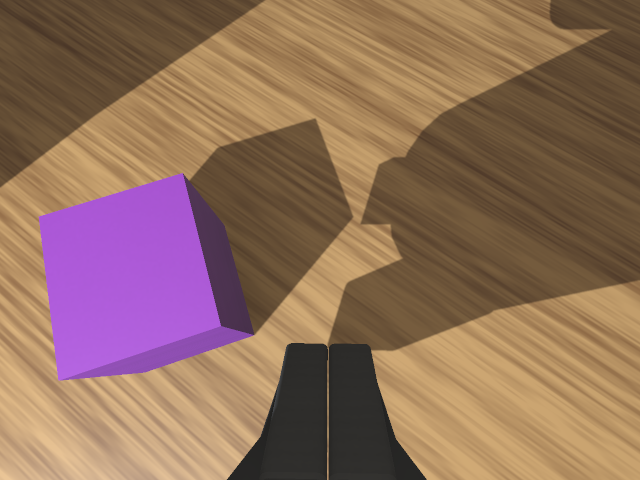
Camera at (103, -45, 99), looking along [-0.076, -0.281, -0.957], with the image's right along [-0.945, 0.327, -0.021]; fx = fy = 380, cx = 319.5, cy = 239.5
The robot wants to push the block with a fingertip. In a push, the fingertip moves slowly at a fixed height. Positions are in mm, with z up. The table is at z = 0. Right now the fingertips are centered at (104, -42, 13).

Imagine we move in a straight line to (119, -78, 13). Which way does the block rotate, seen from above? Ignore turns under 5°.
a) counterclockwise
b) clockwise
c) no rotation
a
